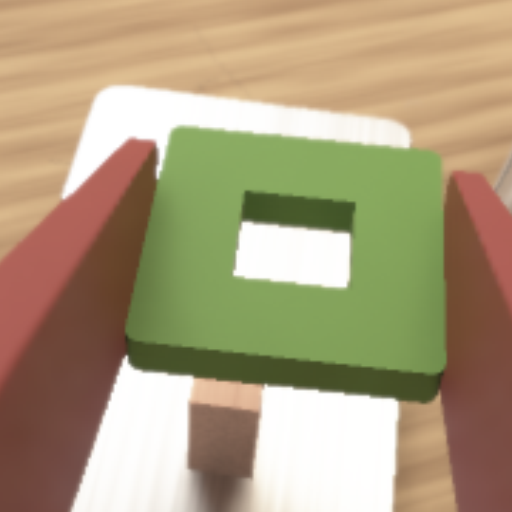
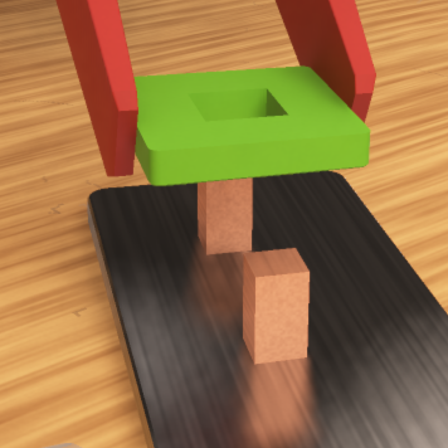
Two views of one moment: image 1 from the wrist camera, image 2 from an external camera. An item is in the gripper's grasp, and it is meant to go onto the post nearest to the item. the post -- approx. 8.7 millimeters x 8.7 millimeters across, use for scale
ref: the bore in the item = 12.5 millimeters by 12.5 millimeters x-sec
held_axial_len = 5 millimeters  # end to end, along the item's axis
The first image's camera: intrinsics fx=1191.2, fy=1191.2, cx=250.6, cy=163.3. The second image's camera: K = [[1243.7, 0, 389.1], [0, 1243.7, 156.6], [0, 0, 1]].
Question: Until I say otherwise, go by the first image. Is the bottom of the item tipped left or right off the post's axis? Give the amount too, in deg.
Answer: 0 degrees
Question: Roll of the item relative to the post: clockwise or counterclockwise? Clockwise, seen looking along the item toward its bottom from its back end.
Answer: counterclockwise
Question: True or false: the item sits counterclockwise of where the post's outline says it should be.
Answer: True.
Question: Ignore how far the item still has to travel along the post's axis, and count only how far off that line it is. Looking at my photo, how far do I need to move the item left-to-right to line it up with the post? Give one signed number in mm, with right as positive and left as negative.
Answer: -6 mm
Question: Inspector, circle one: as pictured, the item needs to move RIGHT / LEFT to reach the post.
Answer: Left
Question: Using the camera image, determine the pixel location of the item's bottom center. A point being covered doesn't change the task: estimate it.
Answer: (292, 269)
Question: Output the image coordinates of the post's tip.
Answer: (228, 377)
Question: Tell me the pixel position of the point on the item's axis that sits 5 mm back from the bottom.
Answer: (295, 239)
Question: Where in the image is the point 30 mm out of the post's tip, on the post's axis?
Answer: (237, 211)
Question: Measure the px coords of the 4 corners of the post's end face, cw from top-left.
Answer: (199, 344), (267, 353), (258, 411), (187, 401)
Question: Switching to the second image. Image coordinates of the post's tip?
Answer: (276, 262)
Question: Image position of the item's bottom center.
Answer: (237, 137)
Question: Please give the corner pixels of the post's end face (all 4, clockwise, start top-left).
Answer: (243, 253), (295, 247), (309, 271), (255, 277)
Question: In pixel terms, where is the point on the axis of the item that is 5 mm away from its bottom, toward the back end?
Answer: (237, 106)
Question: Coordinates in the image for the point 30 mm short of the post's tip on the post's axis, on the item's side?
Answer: (279, 84)
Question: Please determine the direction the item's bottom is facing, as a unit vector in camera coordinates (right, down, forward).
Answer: [-0.05, 0.93, 0.37]
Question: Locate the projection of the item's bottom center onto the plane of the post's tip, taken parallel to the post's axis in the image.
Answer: (236, 266)
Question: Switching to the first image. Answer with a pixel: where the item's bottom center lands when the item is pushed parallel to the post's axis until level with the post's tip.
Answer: (279, 384)
